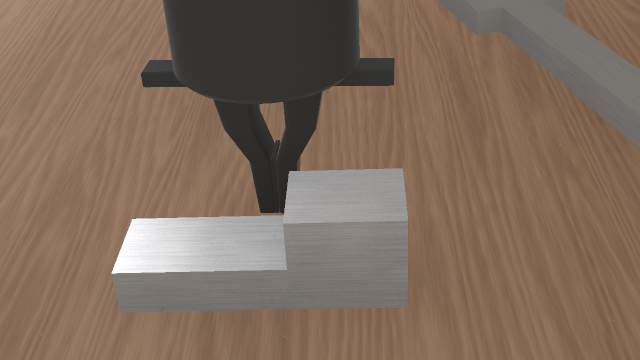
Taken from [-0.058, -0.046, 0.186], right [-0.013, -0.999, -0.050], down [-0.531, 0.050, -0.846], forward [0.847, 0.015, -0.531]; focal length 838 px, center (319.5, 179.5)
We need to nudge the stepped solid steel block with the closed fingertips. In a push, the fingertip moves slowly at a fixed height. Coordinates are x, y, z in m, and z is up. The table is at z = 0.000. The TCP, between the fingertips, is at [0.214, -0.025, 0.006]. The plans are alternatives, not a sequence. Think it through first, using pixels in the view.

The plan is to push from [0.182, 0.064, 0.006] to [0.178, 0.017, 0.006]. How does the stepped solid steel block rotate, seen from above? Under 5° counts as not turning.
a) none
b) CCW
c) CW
Center of mass: [288, 248]
Path: [28, 265] to [157, 265]
The line of the push goes through the center of mass.
That leaves almost no lever to turn it.
Answer: a

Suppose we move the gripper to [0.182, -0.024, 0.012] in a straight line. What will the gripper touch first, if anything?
Path of the gripper's tip: [279, 202] to [271, 240]
Height above the table: 0.006 m to 0.012 m
After 0.017 m, a finger hits the stepped solid steel block at [293, 172].
Answer: The stepped solid steel block

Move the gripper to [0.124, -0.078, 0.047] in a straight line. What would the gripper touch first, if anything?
Path of the gripper's tip: [279, 202] to [455, 253]
Height above the table: 0.006 m to 0.047 m
After 0.021 m, a finger hits the stepped solid steel block at [320, 170].
Answer: The stepped solid steel block
